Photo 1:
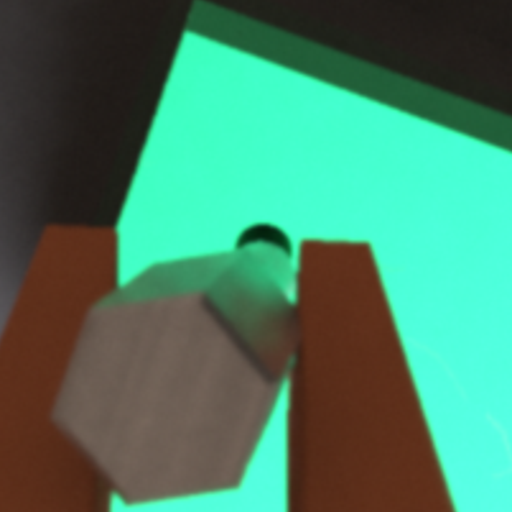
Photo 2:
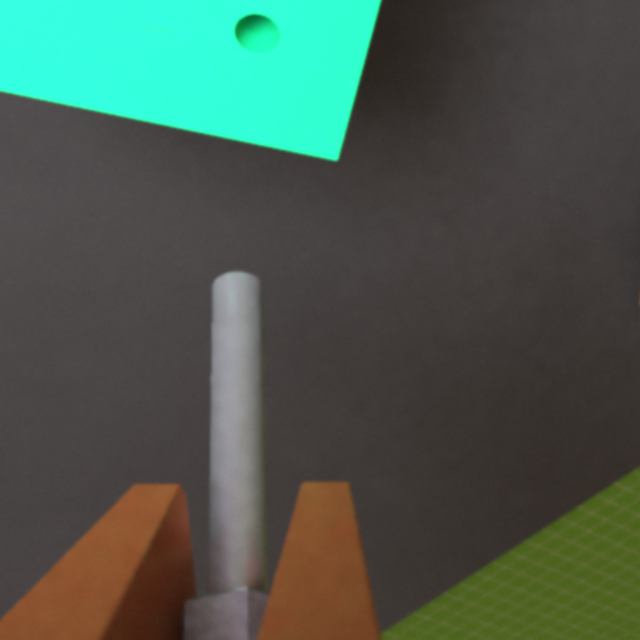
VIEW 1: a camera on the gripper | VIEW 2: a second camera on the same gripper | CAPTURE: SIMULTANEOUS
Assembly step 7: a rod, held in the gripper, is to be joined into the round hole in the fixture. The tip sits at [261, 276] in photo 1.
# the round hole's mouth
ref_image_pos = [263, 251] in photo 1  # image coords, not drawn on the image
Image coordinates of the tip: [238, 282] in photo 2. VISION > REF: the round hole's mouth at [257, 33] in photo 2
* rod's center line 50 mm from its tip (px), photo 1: [191, 366]
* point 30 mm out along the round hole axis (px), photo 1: [258, 347]
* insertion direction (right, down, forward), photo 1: [-0.05, -0.35, 0.93]
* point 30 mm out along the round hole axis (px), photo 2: [232, 193]
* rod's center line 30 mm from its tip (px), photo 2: [238, 541]
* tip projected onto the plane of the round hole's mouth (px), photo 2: [265, 85]
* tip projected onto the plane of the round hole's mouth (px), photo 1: [266, 171]

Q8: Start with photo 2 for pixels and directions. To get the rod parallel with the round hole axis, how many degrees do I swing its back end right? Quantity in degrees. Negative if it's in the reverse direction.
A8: -6.4

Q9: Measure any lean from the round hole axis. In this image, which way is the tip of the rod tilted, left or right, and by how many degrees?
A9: Left, 6.4 degrees

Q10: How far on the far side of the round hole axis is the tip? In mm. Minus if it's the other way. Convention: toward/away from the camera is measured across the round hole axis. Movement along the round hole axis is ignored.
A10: 7

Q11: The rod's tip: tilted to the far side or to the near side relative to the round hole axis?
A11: near side

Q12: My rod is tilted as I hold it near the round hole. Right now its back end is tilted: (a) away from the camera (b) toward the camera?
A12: a

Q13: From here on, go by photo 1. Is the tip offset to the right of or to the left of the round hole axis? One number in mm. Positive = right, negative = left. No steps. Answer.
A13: 0
